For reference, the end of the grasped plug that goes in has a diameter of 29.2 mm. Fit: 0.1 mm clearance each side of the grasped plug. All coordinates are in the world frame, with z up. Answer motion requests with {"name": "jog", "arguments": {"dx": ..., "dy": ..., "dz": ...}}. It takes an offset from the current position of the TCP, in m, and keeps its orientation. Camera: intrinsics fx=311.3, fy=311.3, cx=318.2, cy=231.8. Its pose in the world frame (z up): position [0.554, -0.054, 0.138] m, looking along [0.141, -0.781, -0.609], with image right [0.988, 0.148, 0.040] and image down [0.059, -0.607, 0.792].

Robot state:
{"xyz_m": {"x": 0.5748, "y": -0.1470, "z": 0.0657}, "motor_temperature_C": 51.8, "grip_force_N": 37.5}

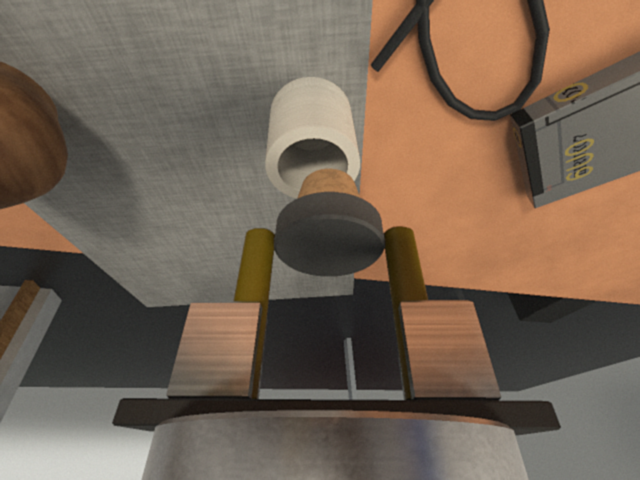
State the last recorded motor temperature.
51.8 C
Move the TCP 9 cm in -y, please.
{"name": "jog", "arguments": {"dx": 0.0000, "dy": -0.0900, "dz": 0.0000}}
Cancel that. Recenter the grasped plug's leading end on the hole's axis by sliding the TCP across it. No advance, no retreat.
{"name": "jog", "arguments": {"dx": -0.0076, "dy": 0.0072, "dz": 0.0000}}
